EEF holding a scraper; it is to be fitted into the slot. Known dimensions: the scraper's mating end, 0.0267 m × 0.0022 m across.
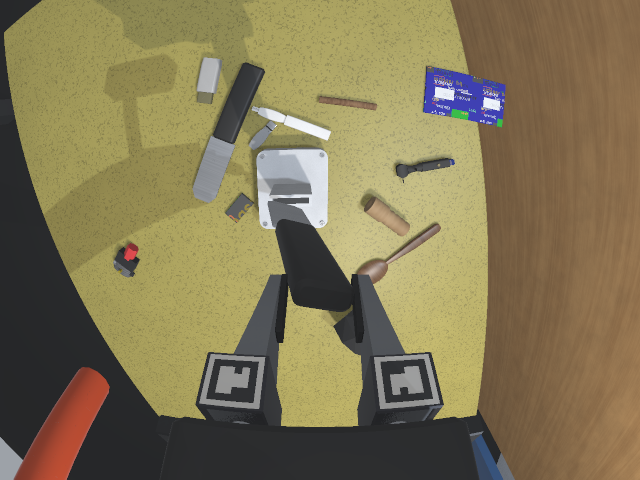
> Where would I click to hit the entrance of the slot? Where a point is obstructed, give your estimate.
(290, 200)
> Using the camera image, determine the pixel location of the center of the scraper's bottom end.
(283, 204)
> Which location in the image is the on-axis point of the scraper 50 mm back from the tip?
(291, 222)
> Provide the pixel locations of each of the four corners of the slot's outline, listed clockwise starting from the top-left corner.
(272, 198), (308, 197), (308, 203), (272, 204)
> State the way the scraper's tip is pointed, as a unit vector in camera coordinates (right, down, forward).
[-0.21, -0.34, 0.92]
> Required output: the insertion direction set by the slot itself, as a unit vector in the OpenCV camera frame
[-0.06, -0.36, 0.93]
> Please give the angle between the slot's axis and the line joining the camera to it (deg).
14°
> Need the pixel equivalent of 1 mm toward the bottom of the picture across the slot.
1.2
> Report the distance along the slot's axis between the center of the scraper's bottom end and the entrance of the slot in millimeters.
Can't tell exactly when looking along the axis: probably 0 to 25 mm. A look from the side would help.
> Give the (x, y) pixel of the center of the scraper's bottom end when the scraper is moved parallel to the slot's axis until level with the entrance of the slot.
(284, 200)
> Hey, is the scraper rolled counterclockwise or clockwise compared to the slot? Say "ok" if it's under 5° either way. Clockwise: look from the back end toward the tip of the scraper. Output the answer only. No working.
clockwise
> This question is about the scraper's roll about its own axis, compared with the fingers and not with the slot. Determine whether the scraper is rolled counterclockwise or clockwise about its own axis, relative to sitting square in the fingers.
clockwise
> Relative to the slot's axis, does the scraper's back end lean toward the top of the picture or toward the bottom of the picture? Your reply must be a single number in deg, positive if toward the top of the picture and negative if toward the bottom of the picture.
1
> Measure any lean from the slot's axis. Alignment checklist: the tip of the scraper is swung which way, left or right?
left
